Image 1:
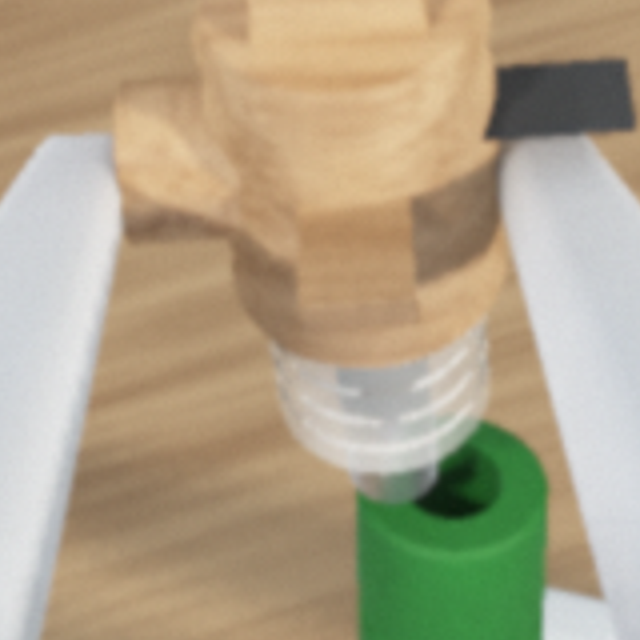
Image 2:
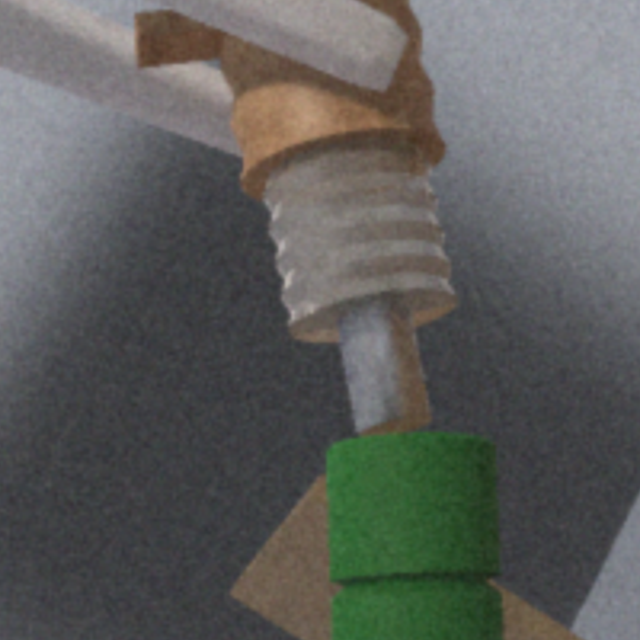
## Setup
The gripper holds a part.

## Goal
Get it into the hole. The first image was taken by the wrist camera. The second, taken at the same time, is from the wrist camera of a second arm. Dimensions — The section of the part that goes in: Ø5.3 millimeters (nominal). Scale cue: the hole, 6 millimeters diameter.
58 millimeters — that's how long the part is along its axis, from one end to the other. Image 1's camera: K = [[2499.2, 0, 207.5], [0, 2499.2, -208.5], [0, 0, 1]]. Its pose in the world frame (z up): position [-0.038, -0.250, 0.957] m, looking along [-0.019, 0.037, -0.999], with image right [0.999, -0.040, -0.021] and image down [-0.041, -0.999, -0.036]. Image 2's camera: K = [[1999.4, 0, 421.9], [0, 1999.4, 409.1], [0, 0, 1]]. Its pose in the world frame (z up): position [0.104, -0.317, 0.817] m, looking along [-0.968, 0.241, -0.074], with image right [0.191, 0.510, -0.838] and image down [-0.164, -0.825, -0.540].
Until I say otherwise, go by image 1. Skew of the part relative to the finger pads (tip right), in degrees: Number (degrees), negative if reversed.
4.1

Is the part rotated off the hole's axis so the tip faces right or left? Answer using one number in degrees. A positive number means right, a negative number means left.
3.7

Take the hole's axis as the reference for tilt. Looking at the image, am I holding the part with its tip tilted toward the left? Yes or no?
No

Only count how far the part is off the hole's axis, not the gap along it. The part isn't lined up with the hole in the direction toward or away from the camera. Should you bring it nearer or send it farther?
Farther

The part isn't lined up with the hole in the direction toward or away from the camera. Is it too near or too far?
Too near

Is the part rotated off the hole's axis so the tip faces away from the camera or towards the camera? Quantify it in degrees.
away, 8.4°

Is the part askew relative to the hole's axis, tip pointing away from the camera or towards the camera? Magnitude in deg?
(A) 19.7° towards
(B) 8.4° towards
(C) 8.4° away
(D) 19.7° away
C
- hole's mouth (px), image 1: (451, 481)
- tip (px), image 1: (393, 467)
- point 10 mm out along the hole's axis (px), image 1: (453, 358)
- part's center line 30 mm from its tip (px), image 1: (352, 122)
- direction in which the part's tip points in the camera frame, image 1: [0.12, 0.76, 0.63]
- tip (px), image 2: (394, 427)
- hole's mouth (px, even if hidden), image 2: (410, 444)
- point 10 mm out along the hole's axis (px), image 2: (405, 300)
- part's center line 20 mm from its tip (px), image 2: (342, 158)
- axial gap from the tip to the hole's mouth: 1.7 mm
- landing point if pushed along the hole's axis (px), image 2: (395, 452)
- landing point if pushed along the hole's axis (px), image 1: (394, 487)

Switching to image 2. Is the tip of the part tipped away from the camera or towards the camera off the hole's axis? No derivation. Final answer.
towards

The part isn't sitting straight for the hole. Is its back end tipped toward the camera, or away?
Away

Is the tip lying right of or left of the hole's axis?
left
